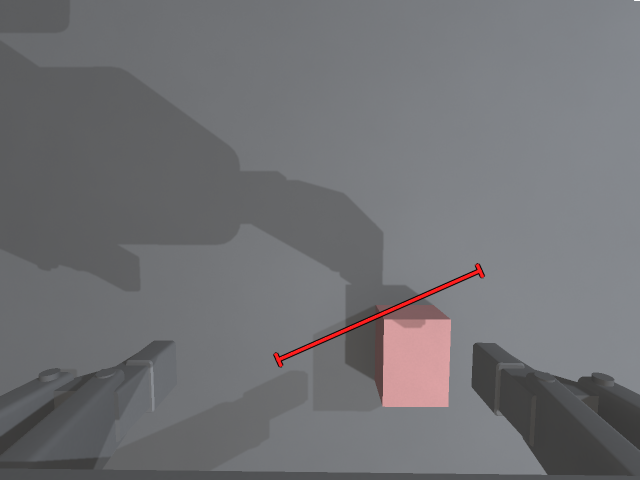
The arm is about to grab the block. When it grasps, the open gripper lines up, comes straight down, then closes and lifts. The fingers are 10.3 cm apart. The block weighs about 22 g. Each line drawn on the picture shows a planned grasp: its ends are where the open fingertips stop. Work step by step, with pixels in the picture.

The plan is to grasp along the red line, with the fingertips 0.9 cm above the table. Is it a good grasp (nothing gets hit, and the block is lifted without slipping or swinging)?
Open fingertips: (278, 359) and (479, 270)
Way in: clear.
The fingers overlap it by 1.3 cm from their tips.
They meet a corner or a slope.
That's too steep for friction to hold.
Answer: No.
